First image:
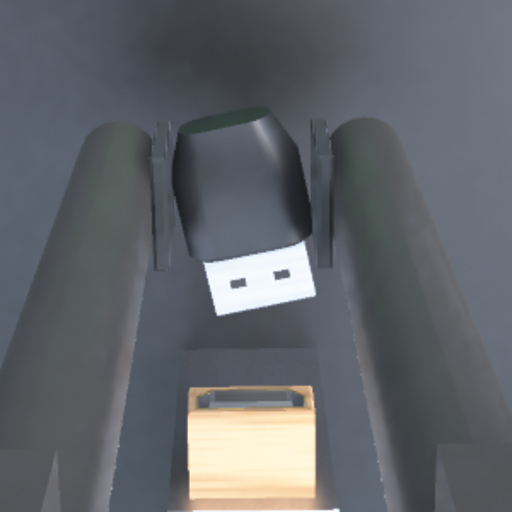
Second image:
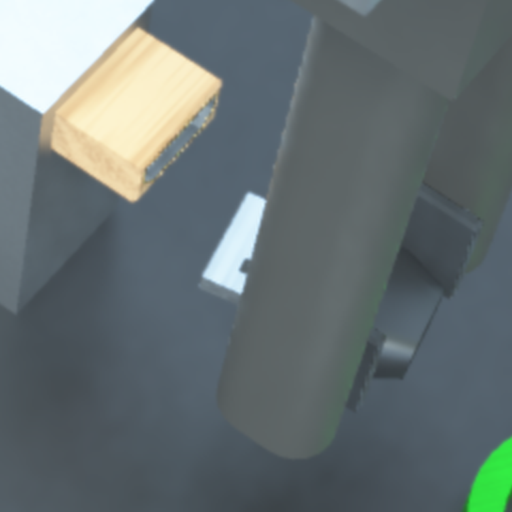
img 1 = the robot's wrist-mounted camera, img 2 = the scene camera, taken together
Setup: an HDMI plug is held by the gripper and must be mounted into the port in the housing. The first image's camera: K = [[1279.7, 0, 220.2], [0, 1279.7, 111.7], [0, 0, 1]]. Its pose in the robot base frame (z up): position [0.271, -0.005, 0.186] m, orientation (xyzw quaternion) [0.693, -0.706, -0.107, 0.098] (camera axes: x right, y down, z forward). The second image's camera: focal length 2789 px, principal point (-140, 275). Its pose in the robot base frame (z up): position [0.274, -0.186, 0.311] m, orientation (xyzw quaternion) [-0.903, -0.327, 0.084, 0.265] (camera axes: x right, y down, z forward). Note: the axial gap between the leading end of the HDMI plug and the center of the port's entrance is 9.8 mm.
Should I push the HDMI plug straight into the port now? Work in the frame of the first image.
Not yet. Tilt the HDMI plug's tail end 12° right, pivoting on its tip. Move the HDMI plug 2 mm left and 10 mm closer to the camera. Then guide it straight in.
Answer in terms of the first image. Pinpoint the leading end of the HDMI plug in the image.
(266, 300)
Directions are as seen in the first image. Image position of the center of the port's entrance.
(250, 398)
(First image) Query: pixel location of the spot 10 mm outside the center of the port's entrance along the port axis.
(249, 331)
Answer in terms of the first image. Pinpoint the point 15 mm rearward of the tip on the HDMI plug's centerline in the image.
(243, 201)
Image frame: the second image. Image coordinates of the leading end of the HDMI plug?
(222, 243)
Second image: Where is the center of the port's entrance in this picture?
(178, 142)
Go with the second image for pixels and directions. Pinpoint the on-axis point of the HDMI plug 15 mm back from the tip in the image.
(333, 293)
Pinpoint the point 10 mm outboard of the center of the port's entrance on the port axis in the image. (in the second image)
(245, 186)
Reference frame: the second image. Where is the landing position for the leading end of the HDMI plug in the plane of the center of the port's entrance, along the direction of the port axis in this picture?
(158, 200)
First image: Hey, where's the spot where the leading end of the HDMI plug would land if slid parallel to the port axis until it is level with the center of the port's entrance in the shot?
(266, 363)
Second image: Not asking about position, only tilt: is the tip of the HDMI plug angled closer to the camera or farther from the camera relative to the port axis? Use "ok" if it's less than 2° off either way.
Closer
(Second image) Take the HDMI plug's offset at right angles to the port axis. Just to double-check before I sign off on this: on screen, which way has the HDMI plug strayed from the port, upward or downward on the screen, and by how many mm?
Downward, 7 mm
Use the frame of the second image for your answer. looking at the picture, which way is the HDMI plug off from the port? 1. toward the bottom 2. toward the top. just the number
1
